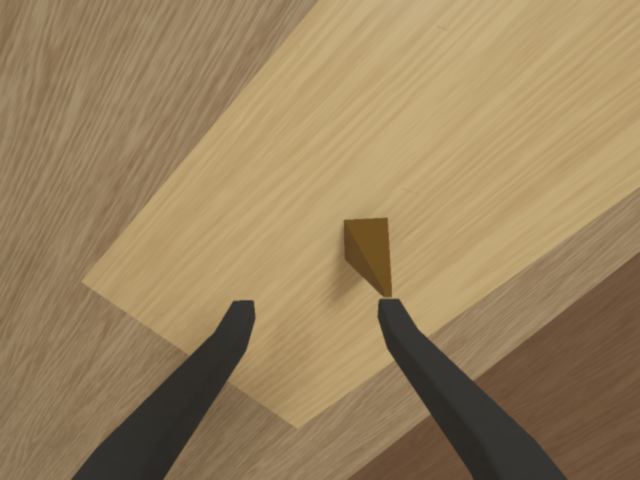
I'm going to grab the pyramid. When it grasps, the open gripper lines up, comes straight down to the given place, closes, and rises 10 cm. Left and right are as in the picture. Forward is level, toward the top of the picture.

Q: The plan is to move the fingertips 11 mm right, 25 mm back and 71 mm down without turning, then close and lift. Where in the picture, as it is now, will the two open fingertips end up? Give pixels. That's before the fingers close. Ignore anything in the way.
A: [292, 279] and [372, 278]

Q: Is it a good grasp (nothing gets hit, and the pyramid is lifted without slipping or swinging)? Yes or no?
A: No
